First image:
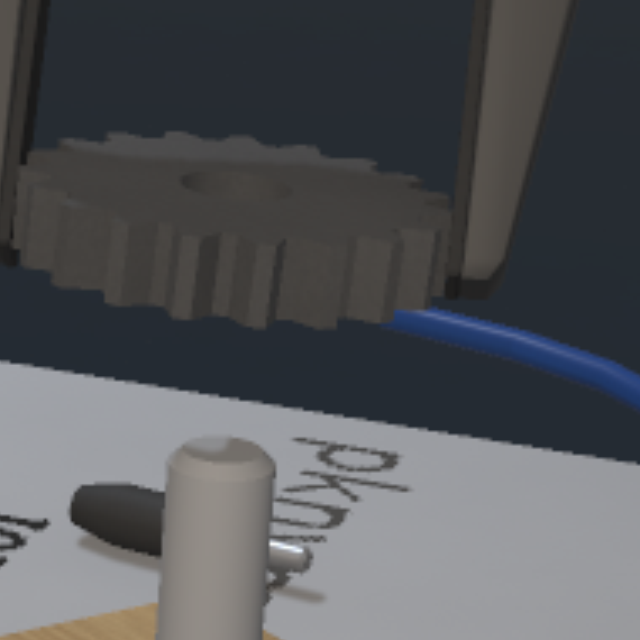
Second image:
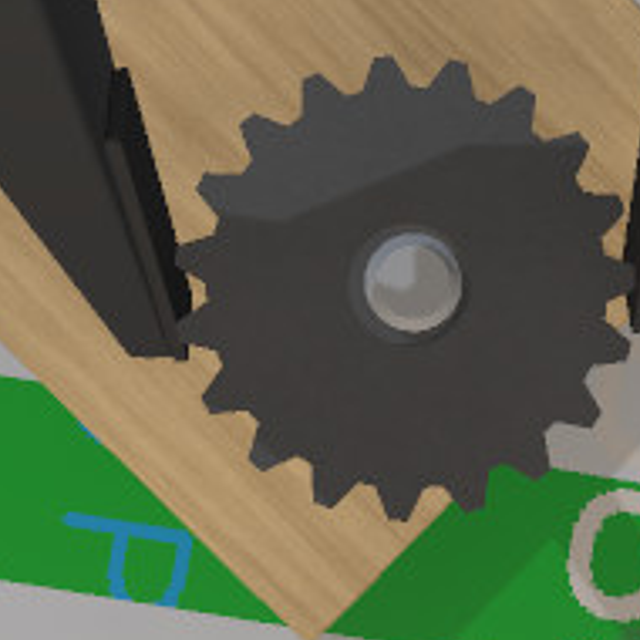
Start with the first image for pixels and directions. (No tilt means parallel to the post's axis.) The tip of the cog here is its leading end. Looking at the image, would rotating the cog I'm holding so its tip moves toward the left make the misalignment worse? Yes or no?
Yes
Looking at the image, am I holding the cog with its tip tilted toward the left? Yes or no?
Yes
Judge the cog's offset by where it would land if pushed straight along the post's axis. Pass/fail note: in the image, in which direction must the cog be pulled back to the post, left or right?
Right
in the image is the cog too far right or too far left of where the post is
too far left
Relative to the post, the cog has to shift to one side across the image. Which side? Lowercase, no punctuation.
right
